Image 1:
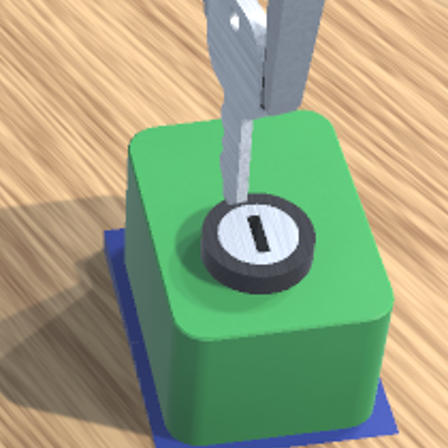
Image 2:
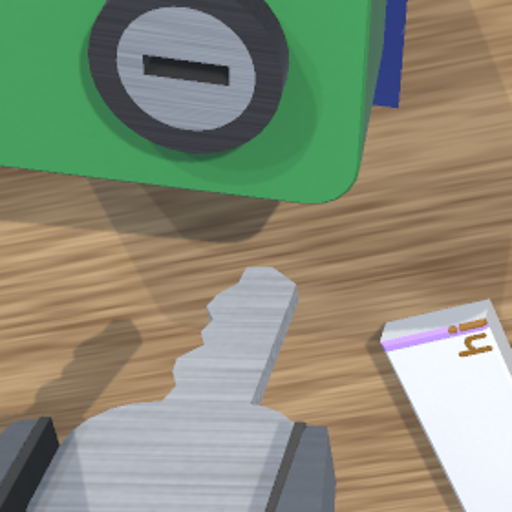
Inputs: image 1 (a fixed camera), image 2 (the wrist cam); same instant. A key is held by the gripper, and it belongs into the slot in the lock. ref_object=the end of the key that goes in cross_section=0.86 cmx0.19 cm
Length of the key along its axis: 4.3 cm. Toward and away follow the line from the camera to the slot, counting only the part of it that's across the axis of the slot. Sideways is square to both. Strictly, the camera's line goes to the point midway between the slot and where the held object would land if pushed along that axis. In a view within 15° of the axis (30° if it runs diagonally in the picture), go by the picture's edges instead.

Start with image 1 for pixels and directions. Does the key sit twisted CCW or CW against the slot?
It sits twisted 9.7° CCW.
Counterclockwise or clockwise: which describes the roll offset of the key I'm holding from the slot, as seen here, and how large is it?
Counterclockwise, 9.7°.
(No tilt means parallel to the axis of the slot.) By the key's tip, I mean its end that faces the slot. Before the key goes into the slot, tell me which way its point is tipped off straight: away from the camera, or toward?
Toward
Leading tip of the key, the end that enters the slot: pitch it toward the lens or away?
Away
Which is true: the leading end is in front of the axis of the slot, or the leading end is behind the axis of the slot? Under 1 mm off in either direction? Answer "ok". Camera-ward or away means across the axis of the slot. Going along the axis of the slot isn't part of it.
In front
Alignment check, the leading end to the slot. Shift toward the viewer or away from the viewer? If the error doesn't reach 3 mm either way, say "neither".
Away
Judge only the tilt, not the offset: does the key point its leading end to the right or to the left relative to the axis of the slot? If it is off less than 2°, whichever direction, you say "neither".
neither
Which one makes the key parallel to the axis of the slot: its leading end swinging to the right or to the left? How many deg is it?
Left, 1.1°
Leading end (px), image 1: (230, 198)
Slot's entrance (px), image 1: (258, 234)
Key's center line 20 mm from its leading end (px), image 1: (236, 109)
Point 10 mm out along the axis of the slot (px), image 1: (262, 197)
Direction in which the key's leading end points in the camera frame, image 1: [0.08, 0.73, 0.68]
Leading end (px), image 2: (261, 275)
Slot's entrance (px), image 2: (186, 70)
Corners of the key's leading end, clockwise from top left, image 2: (247, 266), (272, 267), (275, 283), (250, 282)
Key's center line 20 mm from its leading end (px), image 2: (210, 395)
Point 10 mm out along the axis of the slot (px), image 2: (168, 113)
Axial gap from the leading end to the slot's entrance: 24.0 mm
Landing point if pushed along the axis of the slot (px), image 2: (292, 157)
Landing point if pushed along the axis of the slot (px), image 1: (222, 288)
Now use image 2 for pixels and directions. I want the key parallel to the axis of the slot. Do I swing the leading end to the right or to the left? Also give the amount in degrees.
Left, 4.4°
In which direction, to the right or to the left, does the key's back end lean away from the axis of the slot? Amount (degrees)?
Left, 4.4°
